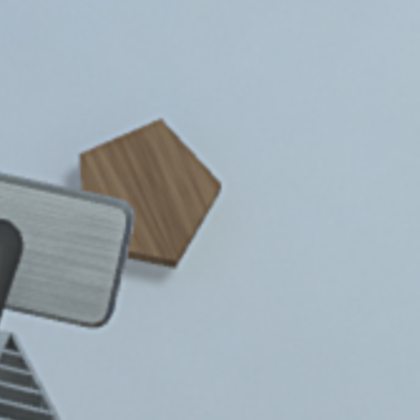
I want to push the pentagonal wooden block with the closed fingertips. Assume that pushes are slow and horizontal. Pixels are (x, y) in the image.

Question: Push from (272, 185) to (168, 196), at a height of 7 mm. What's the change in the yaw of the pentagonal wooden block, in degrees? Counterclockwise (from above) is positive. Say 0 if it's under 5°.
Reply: 0
